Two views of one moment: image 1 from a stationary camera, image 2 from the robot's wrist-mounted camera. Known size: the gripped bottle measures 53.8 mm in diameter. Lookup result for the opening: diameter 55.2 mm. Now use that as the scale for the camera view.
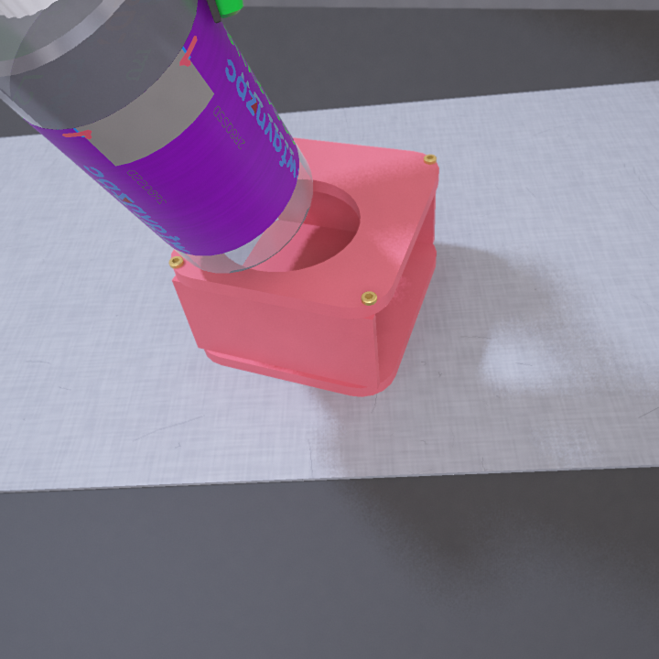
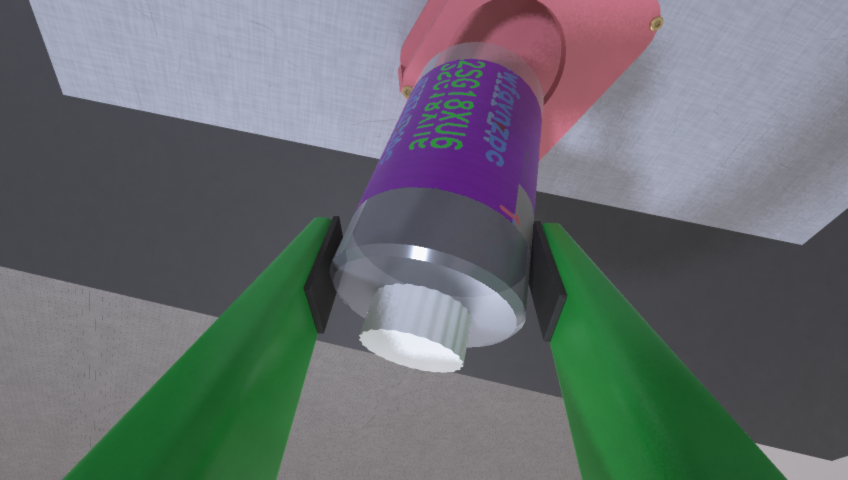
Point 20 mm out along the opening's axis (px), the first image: (279, 177)

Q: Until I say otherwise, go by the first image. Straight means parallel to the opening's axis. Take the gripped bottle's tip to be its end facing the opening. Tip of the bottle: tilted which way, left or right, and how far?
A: 17.5° to the right
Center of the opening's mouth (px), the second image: (504, 69)
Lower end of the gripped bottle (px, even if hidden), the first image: (242, 206)
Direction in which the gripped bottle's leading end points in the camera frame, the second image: [0.24, -0.79, 0.57]
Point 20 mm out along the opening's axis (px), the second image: (516, 83)

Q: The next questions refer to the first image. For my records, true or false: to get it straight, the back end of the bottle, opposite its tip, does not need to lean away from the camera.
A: False

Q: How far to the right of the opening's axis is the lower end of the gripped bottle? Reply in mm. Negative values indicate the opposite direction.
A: -14.7

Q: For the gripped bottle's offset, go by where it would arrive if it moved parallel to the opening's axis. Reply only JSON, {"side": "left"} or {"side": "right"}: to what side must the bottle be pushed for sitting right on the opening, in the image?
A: {"side": "right"}
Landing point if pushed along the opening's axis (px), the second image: (468, 91)
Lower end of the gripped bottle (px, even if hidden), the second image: (476, 106)

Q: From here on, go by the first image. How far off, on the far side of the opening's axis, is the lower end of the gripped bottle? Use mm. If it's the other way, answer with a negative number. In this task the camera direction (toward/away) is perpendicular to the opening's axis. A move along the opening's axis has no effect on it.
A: -10.1
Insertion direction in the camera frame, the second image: [-0.08, -0.64, 0.76]
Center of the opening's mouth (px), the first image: (287, 222)
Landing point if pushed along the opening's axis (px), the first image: (252, 246)
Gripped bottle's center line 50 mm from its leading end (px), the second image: (454, 189)
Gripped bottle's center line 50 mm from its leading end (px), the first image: (161, 109)
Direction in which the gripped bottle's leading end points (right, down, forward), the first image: [0.33, 0.37, 0.87]

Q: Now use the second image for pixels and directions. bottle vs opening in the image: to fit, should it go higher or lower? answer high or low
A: high

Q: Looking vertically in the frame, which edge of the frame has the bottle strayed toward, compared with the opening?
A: The bottom edge
